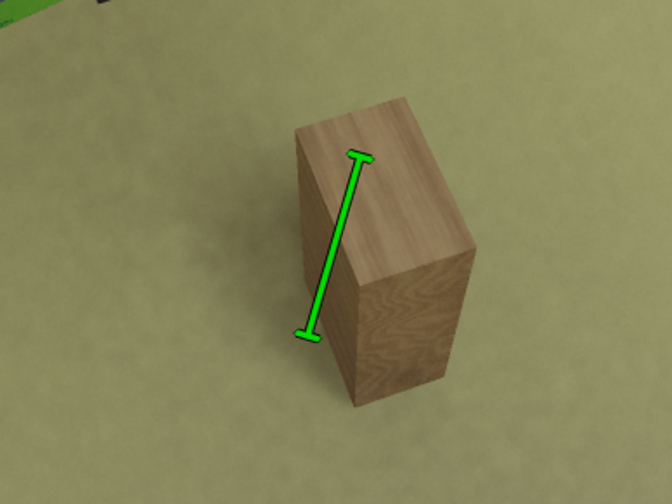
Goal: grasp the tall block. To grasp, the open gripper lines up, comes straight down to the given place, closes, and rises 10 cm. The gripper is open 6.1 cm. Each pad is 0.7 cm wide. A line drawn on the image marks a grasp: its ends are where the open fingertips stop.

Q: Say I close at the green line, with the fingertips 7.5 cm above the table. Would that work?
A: No.
